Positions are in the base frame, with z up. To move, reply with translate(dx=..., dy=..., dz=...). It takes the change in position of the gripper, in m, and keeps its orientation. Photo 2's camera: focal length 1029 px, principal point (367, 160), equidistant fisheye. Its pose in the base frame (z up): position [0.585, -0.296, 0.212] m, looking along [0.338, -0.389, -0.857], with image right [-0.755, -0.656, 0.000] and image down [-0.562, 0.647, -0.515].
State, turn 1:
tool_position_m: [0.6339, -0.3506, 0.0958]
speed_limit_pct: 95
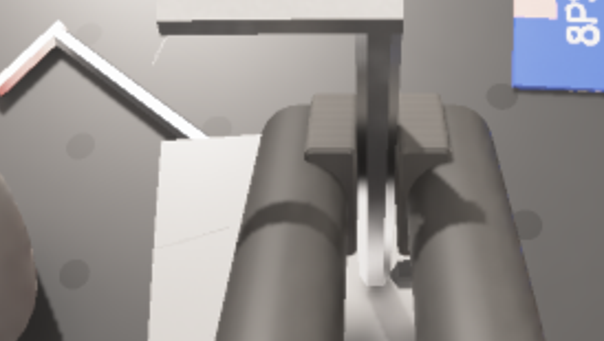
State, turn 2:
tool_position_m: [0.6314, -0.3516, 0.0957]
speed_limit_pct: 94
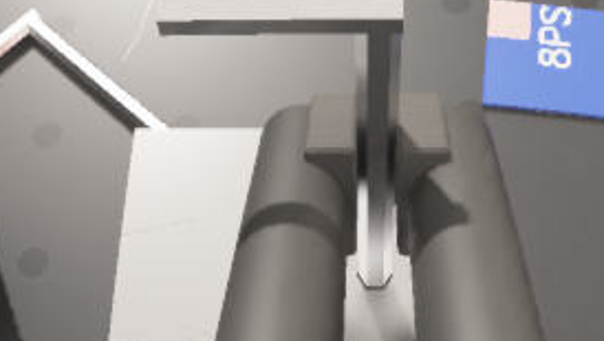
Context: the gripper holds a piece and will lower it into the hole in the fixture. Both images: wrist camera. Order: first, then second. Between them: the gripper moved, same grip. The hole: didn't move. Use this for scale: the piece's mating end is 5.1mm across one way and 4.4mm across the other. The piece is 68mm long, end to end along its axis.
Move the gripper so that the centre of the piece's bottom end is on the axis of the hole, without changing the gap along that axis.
translate(dx=0.0002, dy=-0.0003, dz=0.0000)
